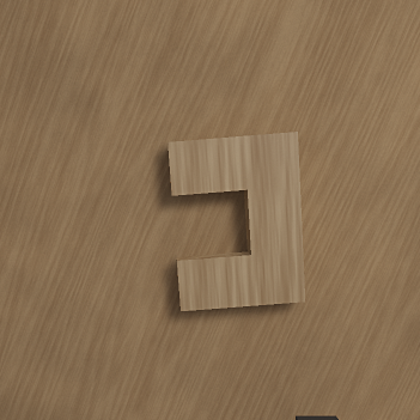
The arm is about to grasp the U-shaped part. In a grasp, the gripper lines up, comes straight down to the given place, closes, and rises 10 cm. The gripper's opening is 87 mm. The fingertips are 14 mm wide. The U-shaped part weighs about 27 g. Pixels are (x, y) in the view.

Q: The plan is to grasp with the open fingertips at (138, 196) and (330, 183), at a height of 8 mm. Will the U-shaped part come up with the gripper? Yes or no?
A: Yes
